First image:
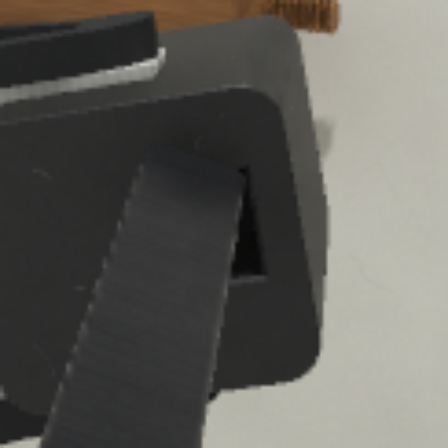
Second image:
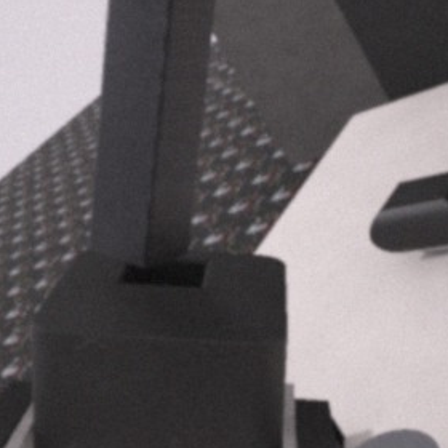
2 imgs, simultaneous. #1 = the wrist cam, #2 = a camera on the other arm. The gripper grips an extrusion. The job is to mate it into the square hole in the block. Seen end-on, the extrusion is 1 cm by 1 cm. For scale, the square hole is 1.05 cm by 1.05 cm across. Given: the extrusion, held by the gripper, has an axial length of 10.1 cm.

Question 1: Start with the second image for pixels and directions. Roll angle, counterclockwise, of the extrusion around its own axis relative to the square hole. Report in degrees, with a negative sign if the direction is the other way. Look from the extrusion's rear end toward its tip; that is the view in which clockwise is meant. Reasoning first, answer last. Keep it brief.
Across its tip, its midline runs from [110, 241] to [169, 260]
Matched to the square hole, that would run from [102, 245] to [176, 255]
So it's rolled about 29° clockwise
So: -29
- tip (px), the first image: [180, 204]
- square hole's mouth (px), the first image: [200, 230]
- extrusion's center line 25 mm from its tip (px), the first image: [156, 294]
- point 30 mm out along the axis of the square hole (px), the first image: [171, 314]
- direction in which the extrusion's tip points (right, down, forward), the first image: [0.13, -0.23, 0.96]
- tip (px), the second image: [139, 250]
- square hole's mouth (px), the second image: [165, 271]
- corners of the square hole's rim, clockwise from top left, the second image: [133, 257], [207, 261], [201, 286], [120, 282]
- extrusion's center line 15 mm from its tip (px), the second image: [149, 140]
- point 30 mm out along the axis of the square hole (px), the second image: [168, 46]
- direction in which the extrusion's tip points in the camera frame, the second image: [-0.10, 0.96, 0.25]
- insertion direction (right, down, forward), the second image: [-0.02, 0.97, 0.24]
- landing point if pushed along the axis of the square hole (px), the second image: [139, 272]
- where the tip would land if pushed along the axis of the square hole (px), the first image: [183, 197]

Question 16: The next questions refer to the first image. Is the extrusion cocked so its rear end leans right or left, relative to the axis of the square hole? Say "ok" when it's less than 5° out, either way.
ok
